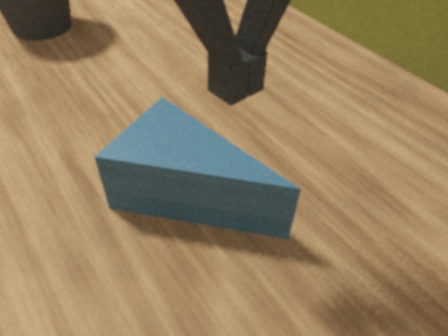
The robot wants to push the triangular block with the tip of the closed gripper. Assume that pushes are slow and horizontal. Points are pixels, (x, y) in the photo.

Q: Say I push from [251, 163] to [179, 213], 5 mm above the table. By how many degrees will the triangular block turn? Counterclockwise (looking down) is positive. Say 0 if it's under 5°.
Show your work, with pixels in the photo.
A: In the photo, it goes mostly left.
The center of mass is at [184, 171]. Projected to the push's height, it's at [185, 190].
The push's line passes below the center of mass.
Pushing left, below the center of mass, turns it clockwise.
Answer: -53
